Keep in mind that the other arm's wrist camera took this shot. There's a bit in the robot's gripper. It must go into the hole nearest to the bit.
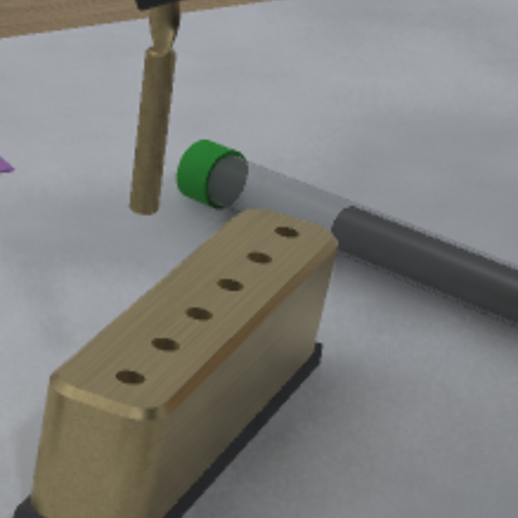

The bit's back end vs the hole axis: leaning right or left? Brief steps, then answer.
Leading end at (143,210)
30 mm back along its center line: (164,24)
If it were straight, that would be at (176,27)
The difference has a component of 12.6 px left
At about 6.64 px/mm, that's 12.6 / 6.64 = 1.9 mm
Its back end leans asin(1.9 / 30) = 4° that way, so its leading end points right
Final answer: Left
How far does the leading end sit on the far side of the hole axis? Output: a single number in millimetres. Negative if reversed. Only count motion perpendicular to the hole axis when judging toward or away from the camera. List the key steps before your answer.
Leading end at (143,210), hole at (130,377)
Gap along the axis ≈ 29.9 mm
Pushed straight in, it lands at (114,376)
Its miss has a component of 1.5 px to the near side
Scale that way ≈ 2.74 px/mm
Offset = 1.5 / 2.74 = 0.5 mm
Final answer: -0.5
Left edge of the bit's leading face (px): (131,209)
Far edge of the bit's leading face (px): (144,206)
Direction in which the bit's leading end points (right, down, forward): [-0.04, 0.86, 0.51]
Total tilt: 4°
